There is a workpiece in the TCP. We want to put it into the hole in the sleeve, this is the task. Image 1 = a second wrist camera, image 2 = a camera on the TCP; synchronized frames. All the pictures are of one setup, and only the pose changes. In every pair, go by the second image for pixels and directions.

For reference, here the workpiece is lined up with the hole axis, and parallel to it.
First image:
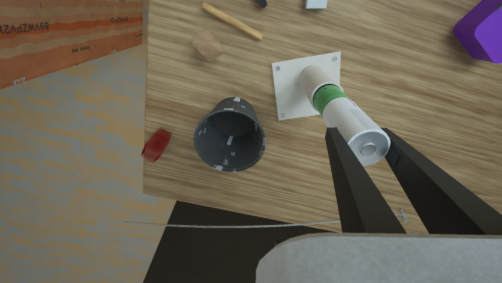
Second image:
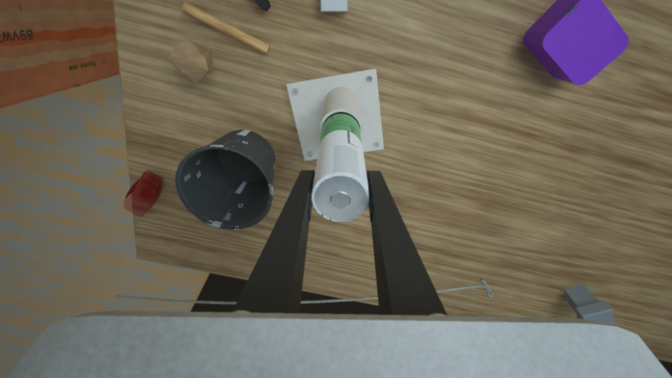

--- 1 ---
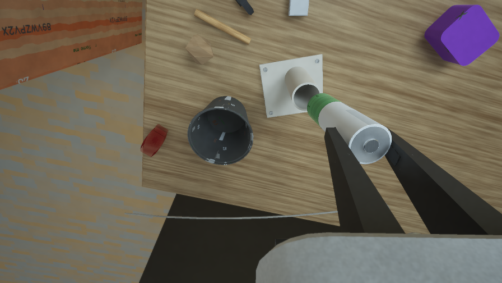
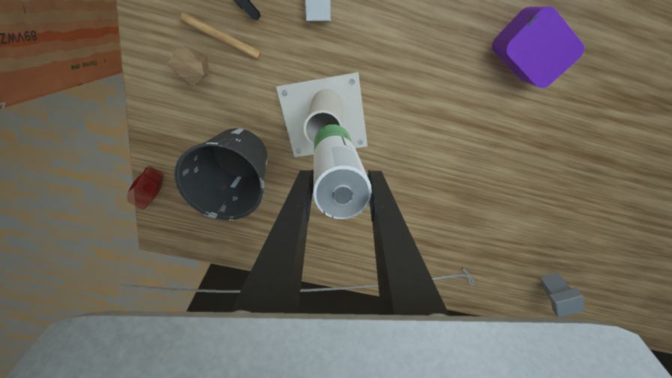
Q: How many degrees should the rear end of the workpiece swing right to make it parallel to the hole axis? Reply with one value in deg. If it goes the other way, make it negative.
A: -4

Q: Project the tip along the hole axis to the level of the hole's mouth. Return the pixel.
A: (333, 129)

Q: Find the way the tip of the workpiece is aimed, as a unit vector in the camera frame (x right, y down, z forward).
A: [-0.06, -0.40, 0.91]

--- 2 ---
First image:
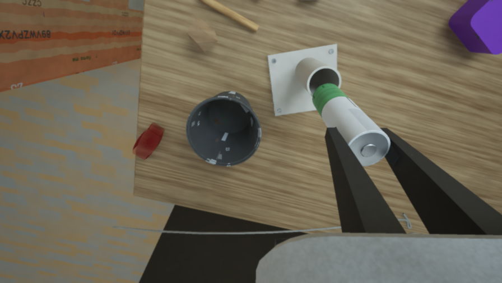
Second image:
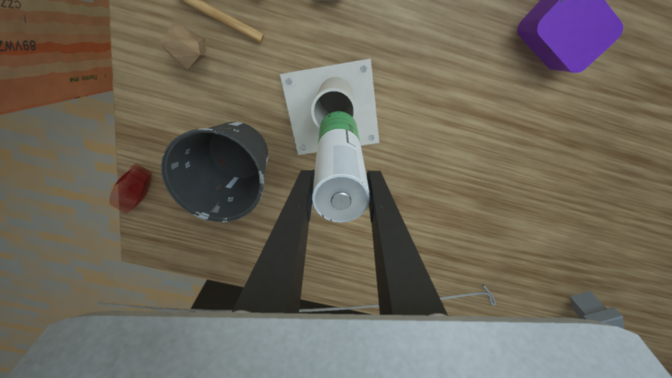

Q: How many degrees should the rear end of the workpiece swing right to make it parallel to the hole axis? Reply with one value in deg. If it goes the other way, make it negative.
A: -1

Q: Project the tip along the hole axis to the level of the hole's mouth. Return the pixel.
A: (338, 129)

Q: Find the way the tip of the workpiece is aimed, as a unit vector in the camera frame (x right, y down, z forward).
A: [-0.01, -0.53, 0.85]
